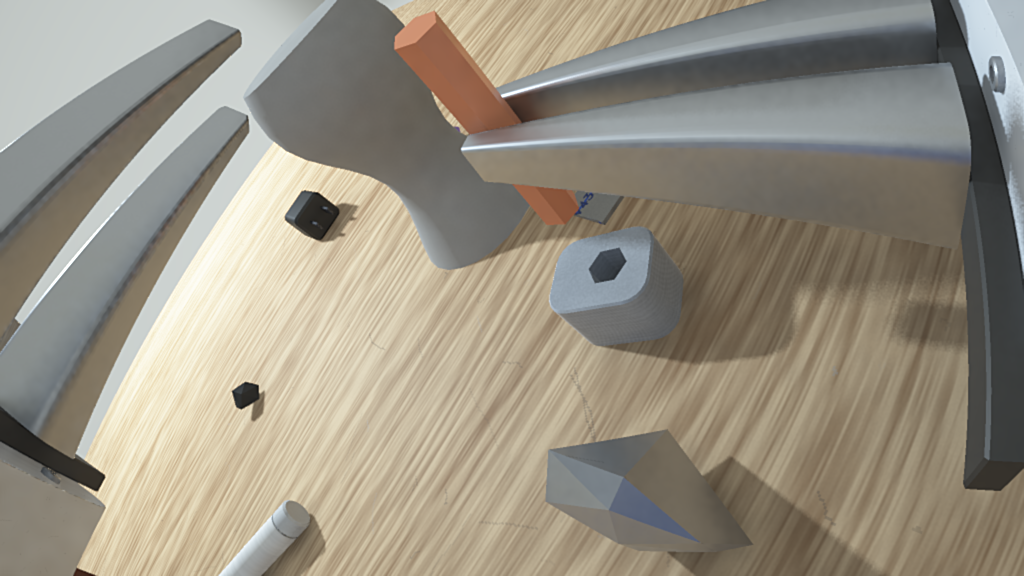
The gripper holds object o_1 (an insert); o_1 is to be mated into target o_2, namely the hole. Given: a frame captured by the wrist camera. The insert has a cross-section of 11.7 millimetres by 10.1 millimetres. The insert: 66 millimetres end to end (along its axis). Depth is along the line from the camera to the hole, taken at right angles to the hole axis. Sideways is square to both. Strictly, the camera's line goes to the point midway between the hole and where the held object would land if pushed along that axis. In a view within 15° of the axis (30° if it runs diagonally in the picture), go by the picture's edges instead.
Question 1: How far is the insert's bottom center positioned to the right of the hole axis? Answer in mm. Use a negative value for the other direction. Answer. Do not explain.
1
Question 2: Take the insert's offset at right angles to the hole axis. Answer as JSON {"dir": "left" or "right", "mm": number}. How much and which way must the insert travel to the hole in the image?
{"dir": "left", "mm": 1}
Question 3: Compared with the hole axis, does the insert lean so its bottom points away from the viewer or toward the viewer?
Away
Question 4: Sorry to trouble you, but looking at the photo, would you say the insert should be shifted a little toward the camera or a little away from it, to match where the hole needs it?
toward
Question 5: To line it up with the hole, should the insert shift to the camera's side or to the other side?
the camera's side
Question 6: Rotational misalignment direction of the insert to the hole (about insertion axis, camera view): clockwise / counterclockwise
clockwise
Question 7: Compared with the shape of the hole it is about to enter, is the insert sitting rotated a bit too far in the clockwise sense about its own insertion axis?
Yes
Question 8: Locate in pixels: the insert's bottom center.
[560, 209]
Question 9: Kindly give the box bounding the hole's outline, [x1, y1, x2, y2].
[589, 247, 625, 283]
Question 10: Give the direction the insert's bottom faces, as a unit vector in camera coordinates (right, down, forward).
[0.50, 0.46, 0.74]
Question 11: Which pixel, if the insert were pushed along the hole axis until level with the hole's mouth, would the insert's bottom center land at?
[607, 260]
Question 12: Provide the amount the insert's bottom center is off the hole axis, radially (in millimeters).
2 mm
